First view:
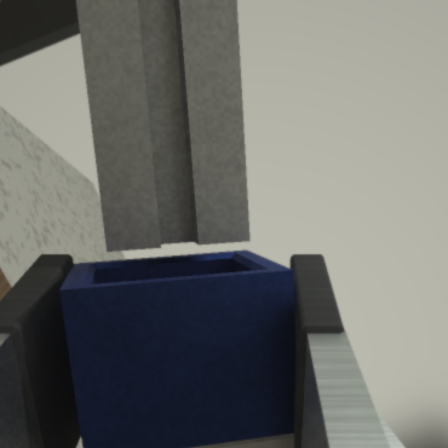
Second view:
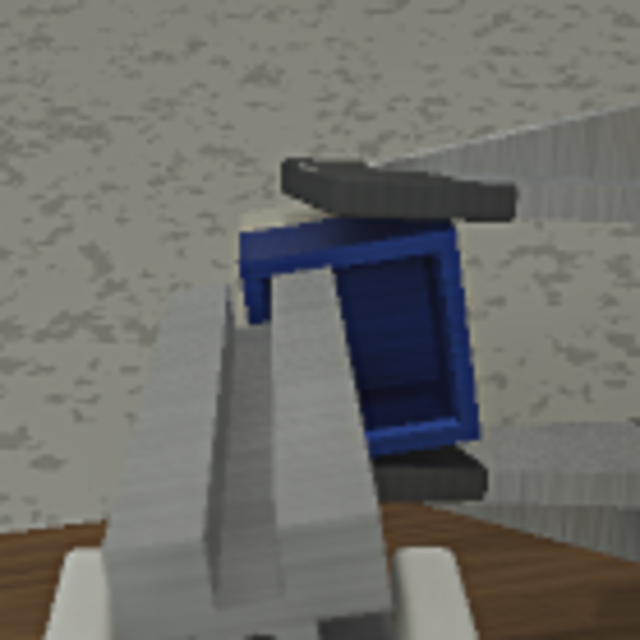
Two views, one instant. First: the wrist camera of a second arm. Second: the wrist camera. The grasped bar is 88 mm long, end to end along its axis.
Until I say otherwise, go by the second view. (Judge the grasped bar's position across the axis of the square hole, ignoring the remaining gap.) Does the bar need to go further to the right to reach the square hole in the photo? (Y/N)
Y
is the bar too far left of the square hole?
yes
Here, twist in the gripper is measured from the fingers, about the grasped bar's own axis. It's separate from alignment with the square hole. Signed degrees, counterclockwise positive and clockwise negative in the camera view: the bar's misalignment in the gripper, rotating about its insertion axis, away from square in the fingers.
9°
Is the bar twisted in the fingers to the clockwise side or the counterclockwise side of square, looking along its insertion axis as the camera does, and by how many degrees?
the counterclockwise side, 9 degrees
